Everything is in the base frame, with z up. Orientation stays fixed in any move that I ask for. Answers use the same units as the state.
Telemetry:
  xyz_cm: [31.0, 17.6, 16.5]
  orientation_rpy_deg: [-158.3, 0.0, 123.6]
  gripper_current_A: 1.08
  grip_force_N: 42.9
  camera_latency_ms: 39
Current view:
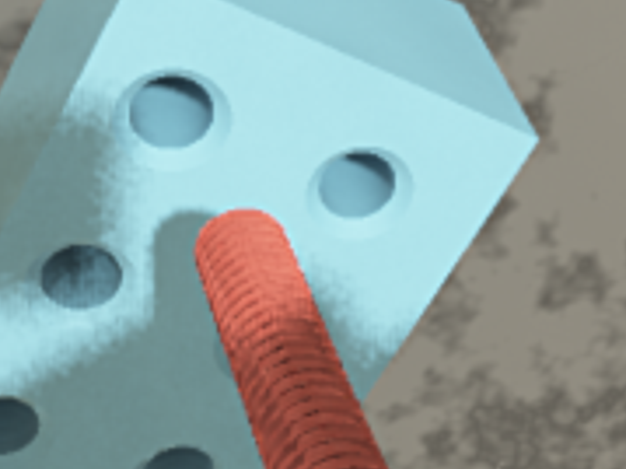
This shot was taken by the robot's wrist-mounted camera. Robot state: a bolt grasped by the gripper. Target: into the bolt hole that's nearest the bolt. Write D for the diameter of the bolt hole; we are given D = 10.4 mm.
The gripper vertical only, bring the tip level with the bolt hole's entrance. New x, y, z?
[31.0, 17.6, 13.5]
